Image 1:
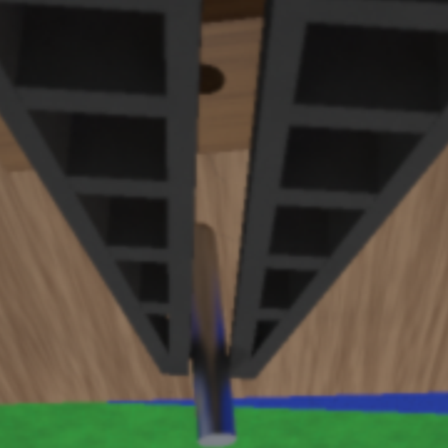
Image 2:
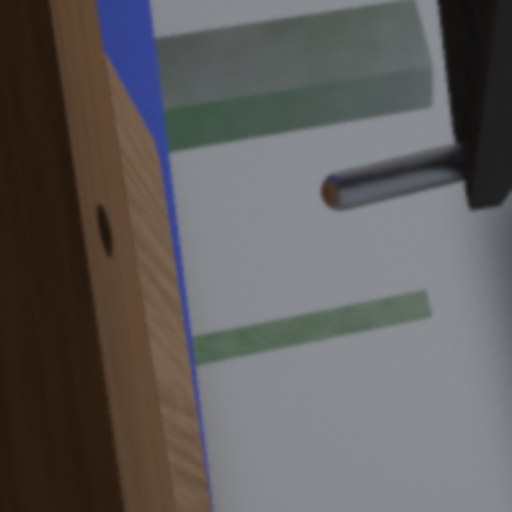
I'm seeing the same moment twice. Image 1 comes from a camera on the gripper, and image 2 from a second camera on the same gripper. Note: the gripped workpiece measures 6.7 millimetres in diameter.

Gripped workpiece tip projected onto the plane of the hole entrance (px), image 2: (105, 235)
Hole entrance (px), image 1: (203, 79)
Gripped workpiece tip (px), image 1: (197, 225)
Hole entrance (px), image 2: (105, 230)
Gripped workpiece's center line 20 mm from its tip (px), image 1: (206, 321)
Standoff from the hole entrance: 34.4 mm

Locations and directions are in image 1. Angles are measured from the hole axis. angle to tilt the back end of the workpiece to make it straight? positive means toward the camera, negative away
+2.0°

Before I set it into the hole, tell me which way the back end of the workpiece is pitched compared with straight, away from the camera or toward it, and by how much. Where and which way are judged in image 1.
Away from the camera by 2.0°
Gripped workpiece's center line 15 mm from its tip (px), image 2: (409, 174)
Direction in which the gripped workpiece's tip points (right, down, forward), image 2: [-0.94, 0.25, -0.23]

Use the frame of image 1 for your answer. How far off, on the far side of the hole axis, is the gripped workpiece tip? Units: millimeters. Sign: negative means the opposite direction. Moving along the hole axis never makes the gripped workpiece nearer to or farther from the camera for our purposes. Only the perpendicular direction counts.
-0.1

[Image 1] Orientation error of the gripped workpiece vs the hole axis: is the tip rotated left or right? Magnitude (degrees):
4.8° left

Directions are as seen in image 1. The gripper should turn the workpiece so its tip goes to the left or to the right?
So the tip goes to the right.
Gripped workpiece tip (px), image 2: (321, 196)

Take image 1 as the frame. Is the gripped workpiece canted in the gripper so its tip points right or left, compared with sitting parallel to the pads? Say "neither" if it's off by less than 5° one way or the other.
Left
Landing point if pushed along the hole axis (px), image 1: (198, 79)
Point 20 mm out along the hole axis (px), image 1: (202, 162)

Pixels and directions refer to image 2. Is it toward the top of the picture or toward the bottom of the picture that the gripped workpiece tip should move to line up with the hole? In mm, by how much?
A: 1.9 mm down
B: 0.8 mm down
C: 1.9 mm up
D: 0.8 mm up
D
